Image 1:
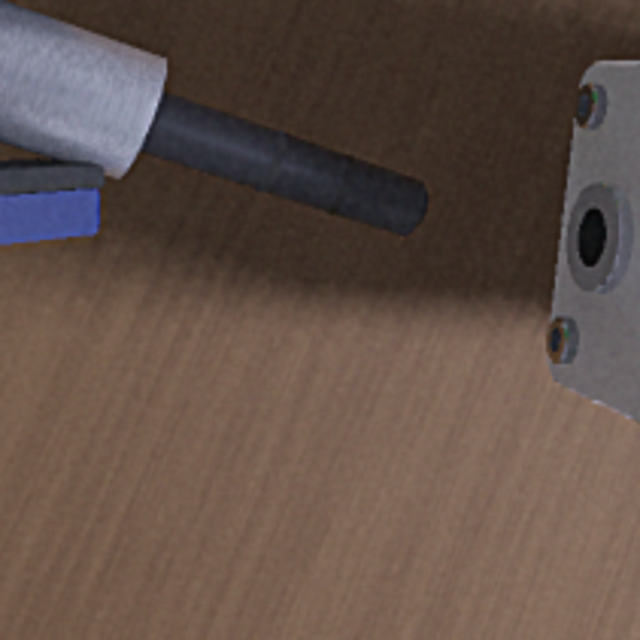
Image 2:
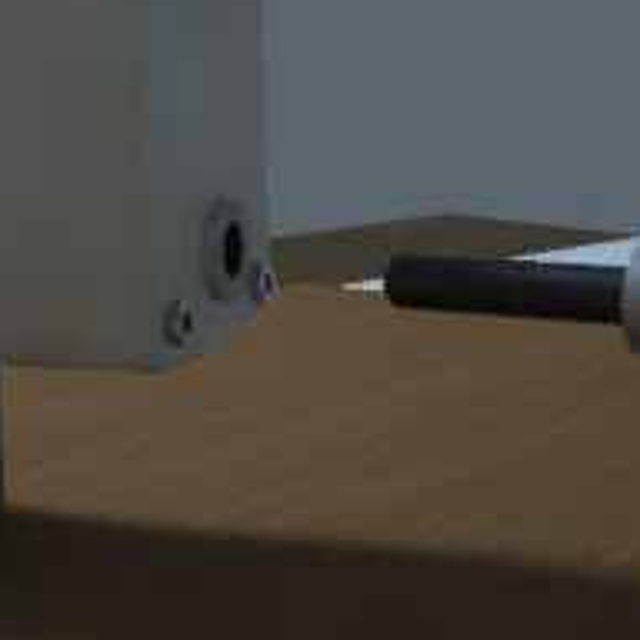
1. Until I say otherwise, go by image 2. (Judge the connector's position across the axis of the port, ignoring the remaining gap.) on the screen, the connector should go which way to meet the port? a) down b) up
b
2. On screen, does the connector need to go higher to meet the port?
Yes
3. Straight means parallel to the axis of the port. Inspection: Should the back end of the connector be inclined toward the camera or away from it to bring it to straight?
The back end should be inclined 12° away from the camera.
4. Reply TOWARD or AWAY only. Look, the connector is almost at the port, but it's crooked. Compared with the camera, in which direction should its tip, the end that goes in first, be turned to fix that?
TOWARD
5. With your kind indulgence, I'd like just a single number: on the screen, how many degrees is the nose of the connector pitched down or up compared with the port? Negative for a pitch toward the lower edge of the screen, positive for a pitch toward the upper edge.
+2°
